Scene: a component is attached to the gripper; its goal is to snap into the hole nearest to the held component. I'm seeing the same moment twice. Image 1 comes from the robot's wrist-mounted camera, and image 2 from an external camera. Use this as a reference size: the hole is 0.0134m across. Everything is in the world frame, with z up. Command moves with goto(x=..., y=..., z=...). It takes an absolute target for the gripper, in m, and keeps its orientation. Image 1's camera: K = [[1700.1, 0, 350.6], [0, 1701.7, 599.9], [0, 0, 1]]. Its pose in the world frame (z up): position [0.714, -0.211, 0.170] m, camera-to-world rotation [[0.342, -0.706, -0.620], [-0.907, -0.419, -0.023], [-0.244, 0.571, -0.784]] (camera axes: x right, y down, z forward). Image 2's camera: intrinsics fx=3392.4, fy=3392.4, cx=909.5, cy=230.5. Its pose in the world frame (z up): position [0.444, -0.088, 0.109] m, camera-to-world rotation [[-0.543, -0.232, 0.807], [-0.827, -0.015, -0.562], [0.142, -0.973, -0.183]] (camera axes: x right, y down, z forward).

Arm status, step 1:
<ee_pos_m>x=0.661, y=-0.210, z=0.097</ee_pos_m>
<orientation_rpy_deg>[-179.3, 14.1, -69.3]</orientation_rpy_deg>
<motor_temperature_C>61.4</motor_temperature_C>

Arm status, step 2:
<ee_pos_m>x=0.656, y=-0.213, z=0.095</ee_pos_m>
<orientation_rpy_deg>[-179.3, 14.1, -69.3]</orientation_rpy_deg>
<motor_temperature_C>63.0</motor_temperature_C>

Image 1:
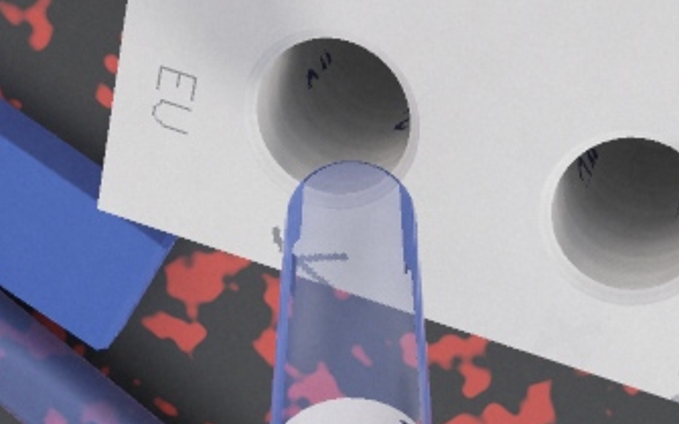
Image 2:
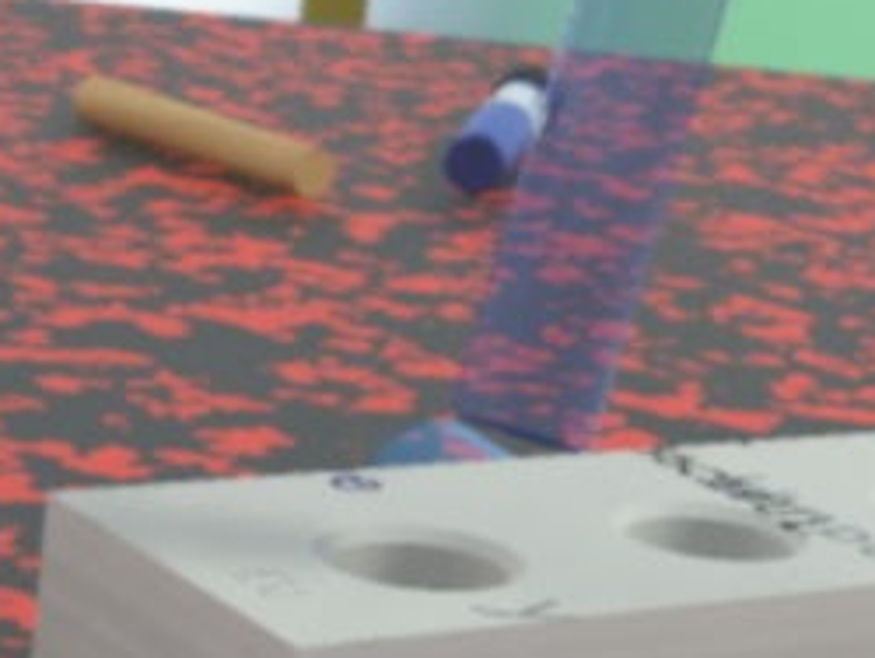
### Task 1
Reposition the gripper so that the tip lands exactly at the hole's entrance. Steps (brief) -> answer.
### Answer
Now at x=0.656, y=-0.213, z=0.095
Move by x=0.002, y=0.005, z=-0.010
x: 0.656 + 0.002 = 0.658
y: -0.213 + 0.005 = -0.208
z: 0.095 - 0.010 = 0.085
Answer: goto(x=0.658, y=-0.208, z=0.085)
